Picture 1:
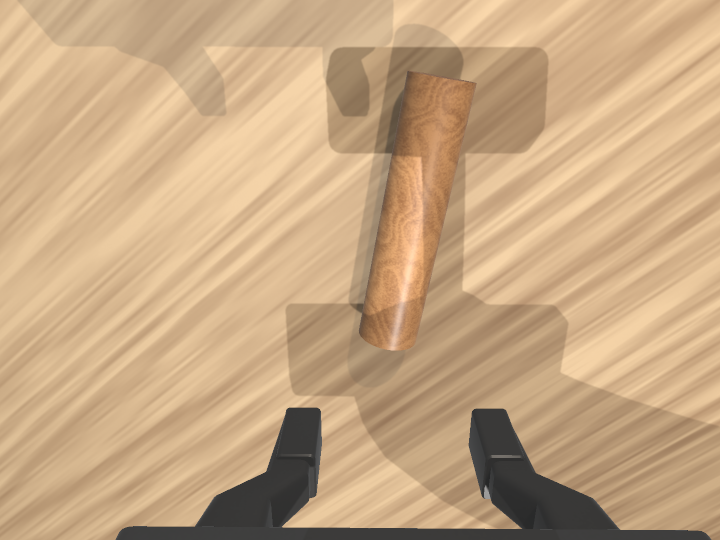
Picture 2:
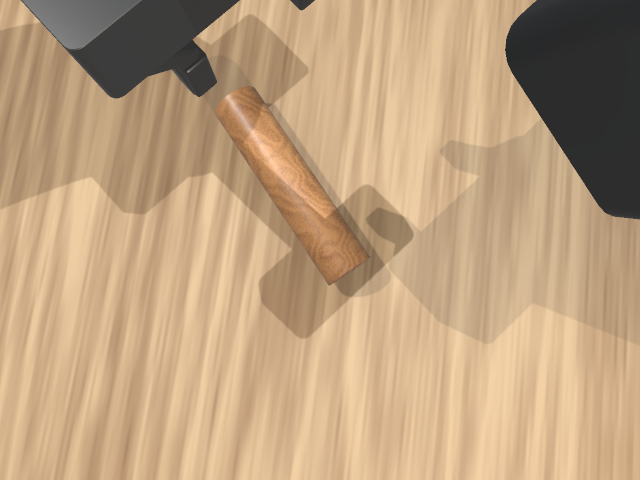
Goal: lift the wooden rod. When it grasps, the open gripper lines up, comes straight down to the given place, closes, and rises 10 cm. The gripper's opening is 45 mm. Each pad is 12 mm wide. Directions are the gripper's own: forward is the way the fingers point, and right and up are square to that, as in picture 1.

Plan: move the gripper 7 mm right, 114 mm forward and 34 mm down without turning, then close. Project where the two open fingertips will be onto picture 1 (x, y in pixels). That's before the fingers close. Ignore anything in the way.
(352, 337) and (438, 338)

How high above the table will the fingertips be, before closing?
16 mm

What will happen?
It's held firmly, and lifts cleanly.

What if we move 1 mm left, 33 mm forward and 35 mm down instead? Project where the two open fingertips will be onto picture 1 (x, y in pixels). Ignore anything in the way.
(328, 446) and (445, 446)

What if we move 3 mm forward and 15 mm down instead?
(323, 459) and (464, 460)
